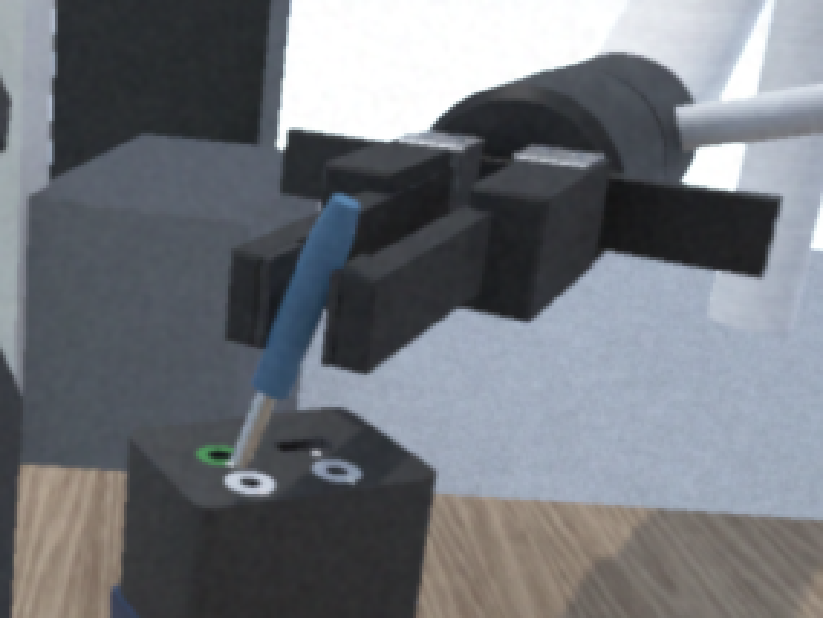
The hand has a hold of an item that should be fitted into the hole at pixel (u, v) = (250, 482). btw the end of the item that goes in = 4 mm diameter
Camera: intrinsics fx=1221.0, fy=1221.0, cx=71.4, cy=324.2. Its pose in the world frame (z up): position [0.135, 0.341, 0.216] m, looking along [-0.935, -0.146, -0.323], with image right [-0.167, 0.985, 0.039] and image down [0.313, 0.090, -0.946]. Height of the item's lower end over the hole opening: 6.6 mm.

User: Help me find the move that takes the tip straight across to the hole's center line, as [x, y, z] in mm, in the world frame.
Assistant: [-6.1, 2.5, 0.0]

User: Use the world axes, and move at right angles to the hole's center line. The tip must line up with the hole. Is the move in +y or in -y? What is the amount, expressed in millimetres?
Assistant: 2 mm +y

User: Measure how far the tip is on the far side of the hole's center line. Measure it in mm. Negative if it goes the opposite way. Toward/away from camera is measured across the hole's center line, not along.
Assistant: -6

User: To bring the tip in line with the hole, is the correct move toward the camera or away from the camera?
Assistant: away

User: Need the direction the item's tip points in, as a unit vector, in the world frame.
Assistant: [-0.11, -0.25, -0.96]

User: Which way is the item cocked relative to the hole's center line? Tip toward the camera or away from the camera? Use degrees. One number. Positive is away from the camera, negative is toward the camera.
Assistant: 6

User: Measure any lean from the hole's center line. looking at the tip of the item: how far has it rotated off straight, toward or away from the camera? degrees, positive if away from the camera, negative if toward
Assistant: +6°

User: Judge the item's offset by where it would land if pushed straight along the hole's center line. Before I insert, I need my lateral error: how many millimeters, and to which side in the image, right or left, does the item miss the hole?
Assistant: 2 mm, left

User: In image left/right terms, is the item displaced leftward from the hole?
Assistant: Yes

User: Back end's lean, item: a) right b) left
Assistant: a

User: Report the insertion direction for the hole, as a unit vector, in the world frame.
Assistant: [0.00, 0.00, -1.00]

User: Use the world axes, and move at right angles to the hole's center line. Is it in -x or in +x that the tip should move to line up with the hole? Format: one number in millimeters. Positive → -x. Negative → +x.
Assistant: 6
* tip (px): [239, 464]
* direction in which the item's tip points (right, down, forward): [-0.26, 0.85, 0.45]
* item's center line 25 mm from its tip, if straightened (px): [250, 344]
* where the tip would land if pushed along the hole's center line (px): [236, 494]
